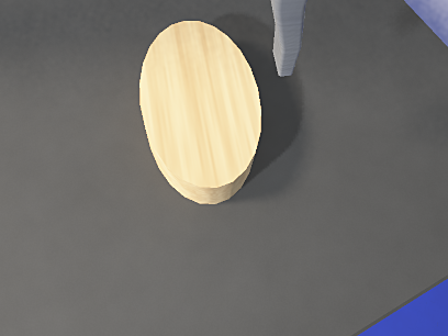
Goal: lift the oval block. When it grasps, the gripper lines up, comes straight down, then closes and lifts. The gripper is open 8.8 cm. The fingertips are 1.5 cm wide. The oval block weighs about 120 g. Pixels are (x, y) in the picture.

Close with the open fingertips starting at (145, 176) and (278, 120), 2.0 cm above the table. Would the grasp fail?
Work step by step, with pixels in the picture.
Way in: clear.
The fingers overlap it by 1.0 cm from their tips.
Width at the pads: 6.5 cm
Once gripped, the pads press on it about 15° from head-on.
Weight: about 120 g
Center of mass: (199, 109), 3.0 cm horizontally from the middle of where it's gripped
The pads can hold that.
Answer: No
